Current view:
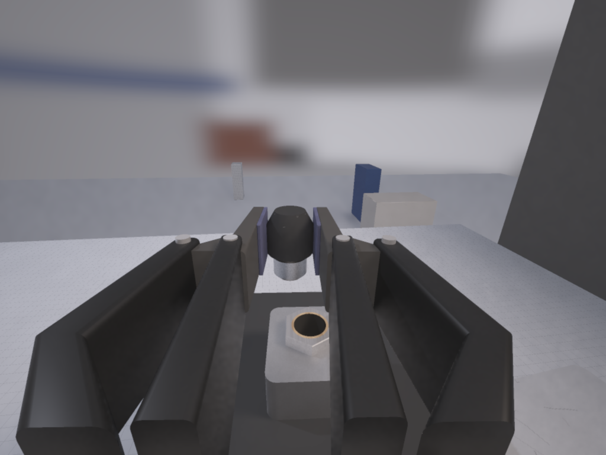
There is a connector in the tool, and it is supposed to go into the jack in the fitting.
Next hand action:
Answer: Move the connector 10.7 mm to the right and 5.7 mm nearer to the camera. Then slide it straight in.
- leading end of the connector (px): (290, 274)
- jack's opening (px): (309, 324)
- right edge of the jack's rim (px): (326, 324)
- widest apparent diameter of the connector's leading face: 23 px
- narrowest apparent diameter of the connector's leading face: 12 px
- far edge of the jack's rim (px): (309, 313)
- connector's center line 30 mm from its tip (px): (290, 220)
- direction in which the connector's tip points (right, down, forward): [-0.01, 0.93, 0.37]
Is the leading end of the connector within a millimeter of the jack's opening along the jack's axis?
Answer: no
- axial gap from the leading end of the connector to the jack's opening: 27.6 mm
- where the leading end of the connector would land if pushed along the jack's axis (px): (290, 317)
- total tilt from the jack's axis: 0.0°
